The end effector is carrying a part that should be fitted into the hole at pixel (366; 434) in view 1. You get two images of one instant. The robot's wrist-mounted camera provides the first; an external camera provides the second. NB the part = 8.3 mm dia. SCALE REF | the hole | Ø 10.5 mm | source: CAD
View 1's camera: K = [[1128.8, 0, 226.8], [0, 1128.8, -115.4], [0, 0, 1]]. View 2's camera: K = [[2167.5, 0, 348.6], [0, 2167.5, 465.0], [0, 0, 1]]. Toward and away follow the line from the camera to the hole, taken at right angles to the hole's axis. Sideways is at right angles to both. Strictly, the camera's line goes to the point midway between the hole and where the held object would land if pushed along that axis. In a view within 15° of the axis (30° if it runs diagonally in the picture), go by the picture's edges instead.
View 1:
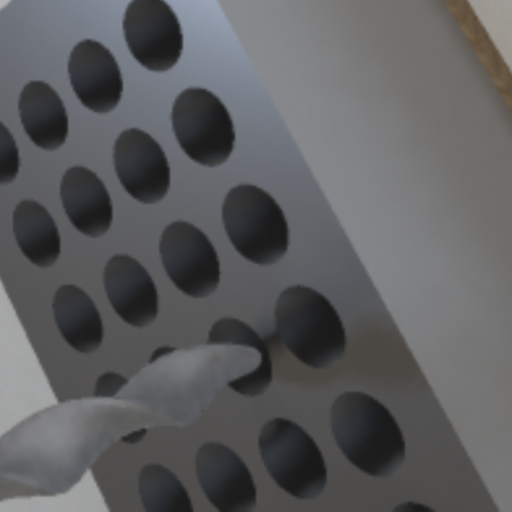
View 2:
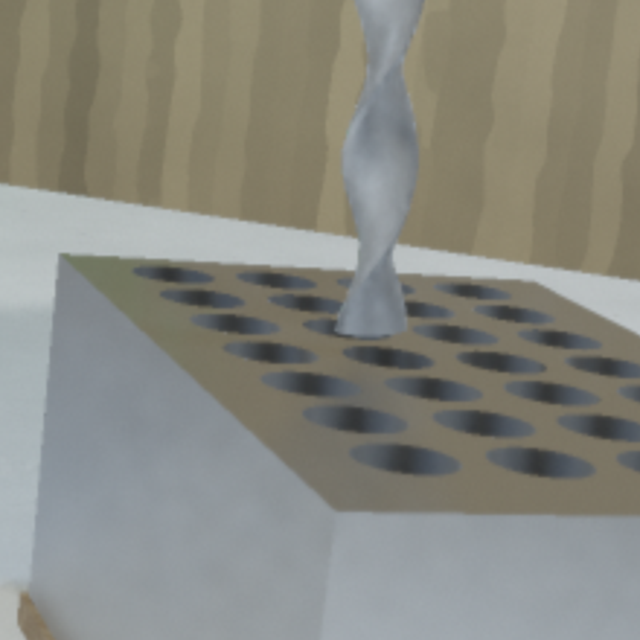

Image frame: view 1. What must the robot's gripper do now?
Swing the part's back end 6° toward the bottom of the picture and 9° to the far side, pivoting on its leading end. Move the part 16.1 mm toward the bottom of the picture and 7.7 mm to the near side. Then guide it straight in.

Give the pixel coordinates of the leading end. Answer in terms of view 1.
(235, 361)

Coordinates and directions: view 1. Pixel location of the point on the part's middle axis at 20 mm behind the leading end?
(130, 412)

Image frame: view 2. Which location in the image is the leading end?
(371, 329)

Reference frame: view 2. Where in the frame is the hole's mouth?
(235, 324)

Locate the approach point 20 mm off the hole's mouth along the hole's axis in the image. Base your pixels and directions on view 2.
(254, 149)

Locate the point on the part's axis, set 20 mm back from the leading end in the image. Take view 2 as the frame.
(380, 154)

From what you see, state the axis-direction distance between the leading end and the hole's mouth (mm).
3.1 mm

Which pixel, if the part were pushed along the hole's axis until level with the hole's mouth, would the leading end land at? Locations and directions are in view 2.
(367, 357)

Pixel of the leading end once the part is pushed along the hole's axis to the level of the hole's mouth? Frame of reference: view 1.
(250, 349)

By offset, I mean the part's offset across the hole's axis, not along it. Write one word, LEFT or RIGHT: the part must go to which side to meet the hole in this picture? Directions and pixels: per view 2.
LEFT

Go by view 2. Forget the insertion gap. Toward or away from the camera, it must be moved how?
Away from the camera

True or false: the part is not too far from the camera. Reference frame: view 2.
True
